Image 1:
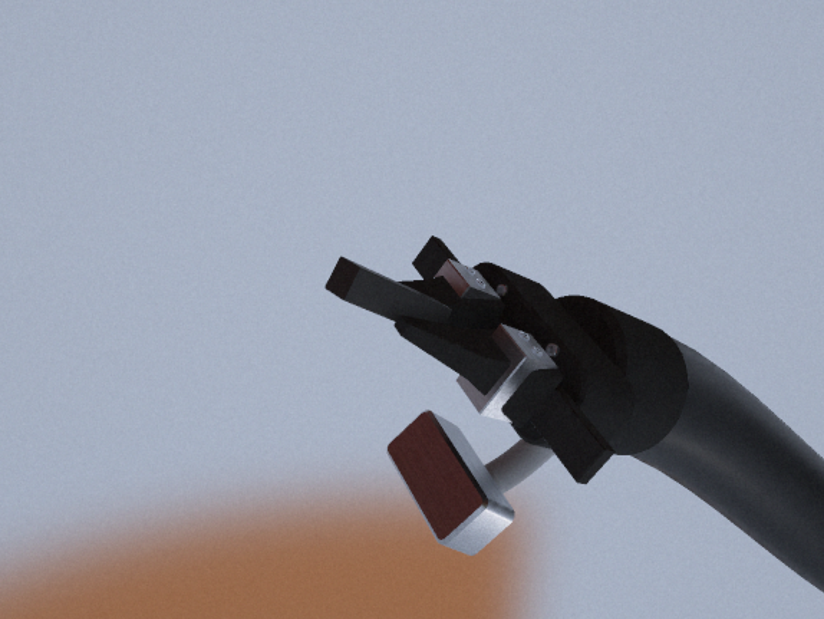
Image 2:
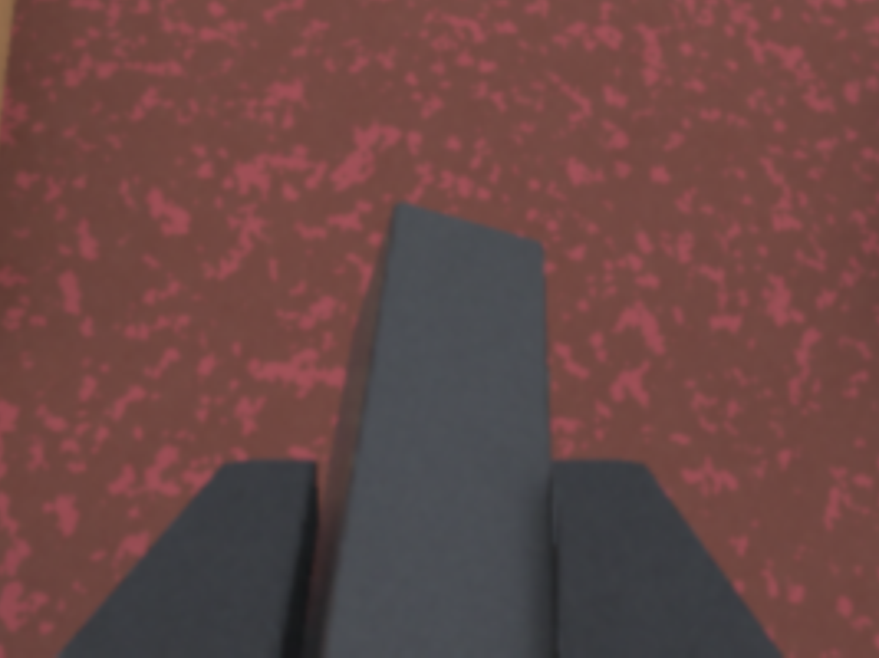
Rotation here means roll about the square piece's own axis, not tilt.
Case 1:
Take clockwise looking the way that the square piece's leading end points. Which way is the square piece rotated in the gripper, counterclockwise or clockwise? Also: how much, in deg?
Clockwise, 17°
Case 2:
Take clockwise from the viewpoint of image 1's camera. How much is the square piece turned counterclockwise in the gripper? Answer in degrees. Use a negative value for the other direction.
17
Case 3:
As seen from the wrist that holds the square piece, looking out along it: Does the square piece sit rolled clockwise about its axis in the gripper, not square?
Yes
